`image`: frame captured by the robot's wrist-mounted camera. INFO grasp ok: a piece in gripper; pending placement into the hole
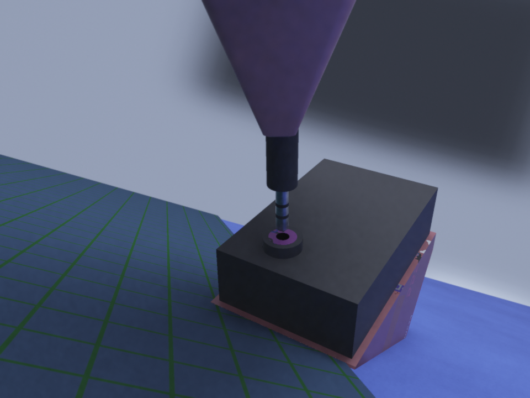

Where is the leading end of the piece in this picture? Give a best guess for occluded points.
(282, 228)
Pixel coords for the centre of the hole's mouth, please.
(282, 236)
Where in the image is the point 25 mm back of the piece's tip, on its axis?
(282, 145)
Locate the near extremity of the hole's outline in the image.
(282, 240)
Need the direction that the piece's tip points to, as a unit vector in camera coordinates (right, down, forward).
[0.02, 0.85, 0.52]
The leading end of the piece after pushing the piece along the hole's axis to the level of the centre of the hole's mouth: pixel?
(282, 235)
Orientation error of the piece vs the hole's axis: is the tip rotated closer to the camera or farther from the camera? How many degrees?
Farther, 0.8 deg
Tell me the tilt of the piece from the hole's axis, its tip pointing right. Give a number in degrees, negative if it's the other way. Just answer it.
0.7
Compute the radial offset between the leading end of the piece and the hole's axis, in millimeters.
1 mm
